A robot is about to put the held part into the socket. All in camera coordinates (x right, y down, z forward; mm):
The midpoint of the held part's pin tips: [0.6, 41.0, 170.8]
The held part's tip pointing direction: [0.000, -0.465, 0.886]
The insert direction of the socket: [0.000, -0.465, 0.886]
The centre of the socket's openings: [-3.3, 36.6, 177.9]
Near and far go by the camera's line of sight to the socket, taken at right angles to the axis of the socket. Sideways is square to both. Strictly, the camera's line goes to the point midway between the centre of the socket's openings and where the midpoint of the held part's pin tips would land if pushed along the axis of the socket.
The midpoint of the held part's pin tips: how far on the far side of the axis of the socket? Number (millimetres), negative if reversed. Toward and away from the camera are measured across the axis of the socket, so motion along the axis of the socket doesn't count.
0.5
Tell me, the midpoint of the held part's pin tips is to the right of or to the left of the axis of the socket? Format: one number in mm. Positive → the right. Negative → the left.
3.8
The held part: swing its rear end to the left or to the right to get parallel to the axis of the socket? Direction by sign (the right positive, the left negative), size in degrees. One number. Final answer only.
0
